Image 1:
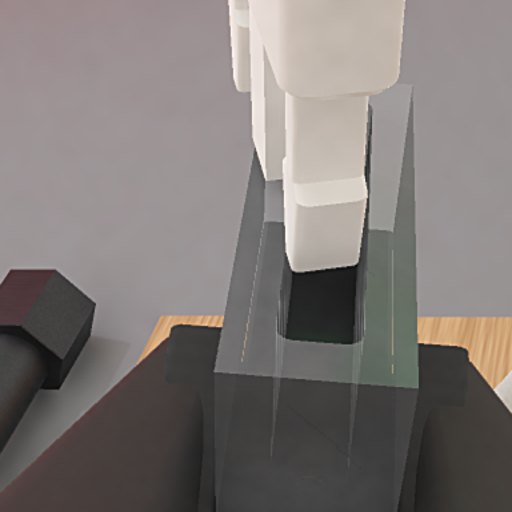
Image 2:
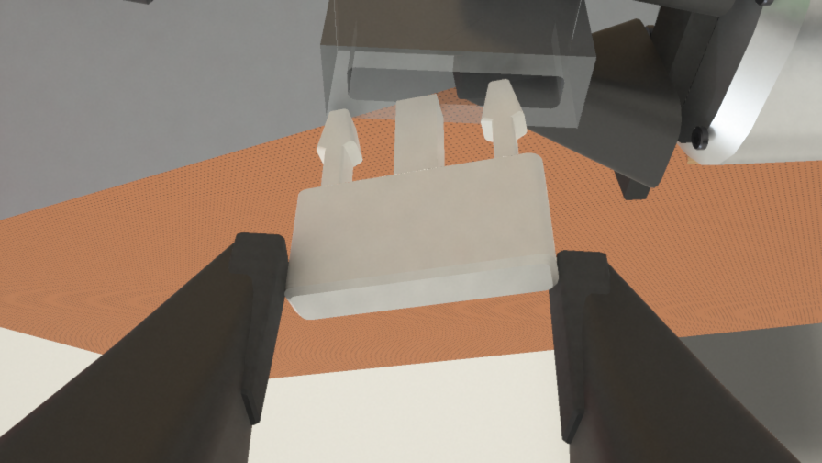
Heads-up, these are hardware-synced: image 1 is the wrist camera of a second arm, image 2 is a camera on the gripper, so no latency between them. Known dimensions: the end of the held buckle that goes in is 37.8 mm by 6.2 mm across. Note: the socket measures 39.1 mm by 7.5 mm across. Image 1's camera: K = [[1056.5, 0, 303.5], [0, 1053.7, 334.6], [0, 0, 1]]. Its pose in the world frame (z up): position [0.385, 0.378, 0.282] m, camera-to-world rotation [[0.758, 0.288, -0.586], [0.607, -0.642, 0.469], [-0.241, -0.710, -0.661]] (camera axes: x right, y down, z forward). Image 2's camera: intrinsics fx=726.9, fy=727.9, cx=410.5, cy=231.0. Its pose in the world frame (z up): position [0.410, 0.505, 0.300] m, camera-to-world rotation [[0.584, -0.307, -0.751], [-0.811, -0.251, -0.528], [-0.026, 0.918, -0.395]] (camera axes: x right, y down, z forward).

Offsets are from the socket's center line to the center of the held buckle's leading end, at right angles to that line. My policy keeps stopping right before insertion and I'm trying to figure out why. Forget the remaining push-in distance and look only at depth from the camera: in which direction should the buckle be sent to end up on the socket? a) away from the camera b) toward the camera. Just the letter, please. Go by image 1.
b
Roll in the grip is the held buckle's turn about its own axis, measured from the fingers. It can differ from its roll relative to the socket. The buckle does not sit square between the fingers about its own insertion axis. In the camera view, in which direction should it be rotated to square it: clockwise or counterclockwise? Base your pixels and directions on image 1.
Clockwise
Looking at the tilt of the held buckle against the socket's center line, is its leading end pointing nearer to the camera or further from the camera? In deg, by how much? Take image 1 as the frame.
2° further
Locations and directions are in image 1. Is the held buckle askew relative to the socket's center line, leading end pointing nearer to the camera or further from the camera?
further
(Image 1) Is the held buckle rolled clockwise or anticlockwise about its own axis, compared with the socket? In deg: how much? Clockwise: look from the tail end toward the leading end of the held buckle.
15° anticlockwise
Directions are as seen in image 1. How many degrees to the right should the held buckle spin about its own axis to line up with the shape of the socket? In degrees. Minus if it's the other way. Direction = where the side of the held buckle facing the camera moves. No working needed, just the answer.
-15
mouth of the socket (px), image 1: (330, 203)
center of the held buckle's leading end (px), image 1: (289, 159)
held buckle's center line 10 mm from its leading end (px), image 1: (289, 70)
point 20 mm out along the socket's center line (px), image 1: (346, 7)
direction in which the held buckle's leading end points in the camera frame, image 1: [-0.01, 0.71, 0.70]
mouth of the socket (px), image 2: (454, 88)
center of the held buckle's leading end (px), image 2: (420, 107)
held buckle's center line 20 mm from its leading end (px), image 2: (419, 188)
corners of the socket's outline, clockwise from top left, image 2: (346, 66), (566, 76), (558, 109), (348, 99)
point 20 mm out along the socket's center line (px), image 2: (454, 166)
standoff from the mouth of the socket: 0.06 cm
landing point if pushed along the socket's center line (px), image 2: (420, 105)
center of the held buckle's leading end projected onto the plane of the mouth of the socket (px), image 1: (289, 164)
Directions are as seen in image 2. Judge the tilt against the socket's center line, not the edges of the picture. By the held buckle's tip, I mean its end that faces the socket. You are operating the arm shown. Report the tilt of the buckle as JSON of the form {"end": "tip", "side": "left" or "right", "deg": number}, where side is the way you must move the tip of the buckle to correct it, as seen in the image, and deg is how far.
{"end": "tip", "side": "right", "deg": 2}
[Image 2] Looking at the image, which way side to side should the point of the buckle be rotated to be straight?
Right
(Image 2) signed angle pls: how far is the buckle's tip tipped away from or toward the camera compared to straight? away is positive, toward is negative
-2°
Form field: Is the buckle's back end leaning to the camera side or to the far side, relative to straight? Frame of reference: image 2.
The back end leans 2° to the far side.
